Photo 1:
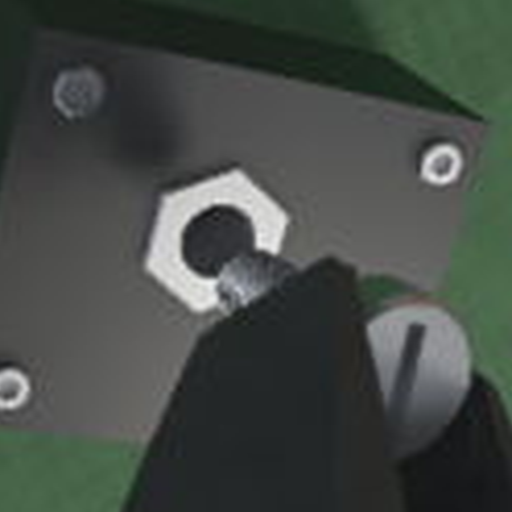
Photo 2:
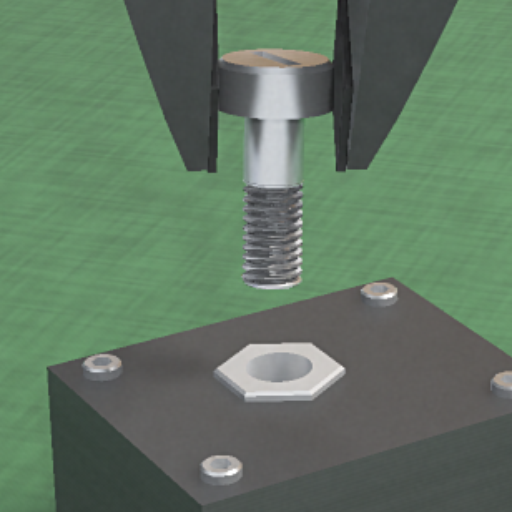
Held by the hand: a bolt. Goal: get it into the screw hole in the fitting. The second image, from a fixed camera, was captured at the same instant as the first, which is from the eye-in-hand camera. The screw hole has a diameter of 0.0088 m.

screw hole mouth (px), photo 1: (218, 241)
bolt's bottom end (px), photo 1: (248, 283)
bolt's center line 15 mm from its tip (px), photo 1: (320, 329)
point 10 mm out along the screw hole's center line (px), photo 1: (246, 277)
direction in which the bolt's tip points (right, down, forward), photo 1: [-0.50, -0.31, 0.81]
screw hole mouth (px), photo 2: (279, 367)
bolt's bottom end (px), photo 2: (271, 282)
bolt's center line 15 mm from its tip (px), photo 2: (273, 169)
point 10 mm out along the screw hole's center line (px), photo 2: (277, 298)
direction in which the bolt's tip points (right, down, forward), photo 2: [-0.04, 0.98, 0.21]
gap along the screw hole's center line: 12.4 mm
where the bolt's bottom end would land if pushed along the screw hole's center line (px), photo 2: (274, 367)
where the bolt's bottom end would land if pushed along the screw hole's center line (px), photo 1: (213, 239)
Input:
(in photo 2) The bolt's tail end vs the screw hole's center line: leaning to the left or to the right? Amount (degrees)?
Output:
2° right
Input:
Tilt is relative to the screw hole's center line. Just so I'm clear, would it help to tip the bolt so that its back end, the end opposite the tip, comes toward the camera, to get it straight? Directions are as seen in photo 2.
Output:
Yes
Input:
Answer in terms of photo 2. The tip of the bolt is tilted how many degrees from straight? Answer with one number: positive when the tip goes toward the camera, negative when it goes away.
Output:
+10°
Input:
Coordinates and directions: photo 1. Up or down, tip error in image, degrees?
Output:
Down 5°
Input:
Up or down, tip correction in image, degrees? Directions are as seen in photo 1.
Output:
Up 5°
